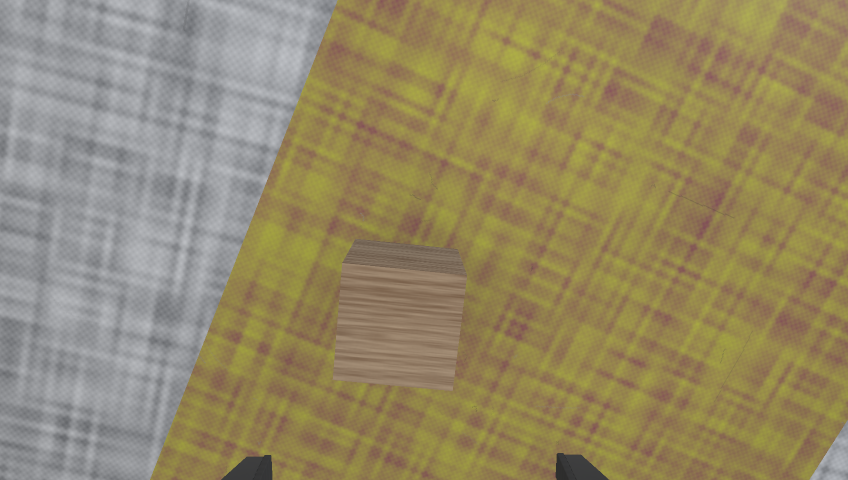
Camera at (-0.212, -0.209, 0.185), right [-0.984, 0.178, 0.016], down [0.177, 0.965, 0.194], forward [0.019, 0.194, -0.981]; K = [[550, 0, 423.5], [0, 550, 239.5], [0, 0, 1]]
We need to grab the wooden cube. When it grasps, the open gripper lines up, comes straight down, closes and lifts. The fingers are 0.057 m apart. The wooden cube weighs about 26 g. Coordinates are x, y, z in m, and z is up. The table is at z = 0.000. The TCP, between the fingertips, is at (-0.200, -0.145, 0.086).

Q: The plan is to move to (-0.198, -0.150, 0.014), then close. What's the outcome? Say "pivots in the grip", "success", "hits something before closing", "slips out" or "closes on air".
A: success
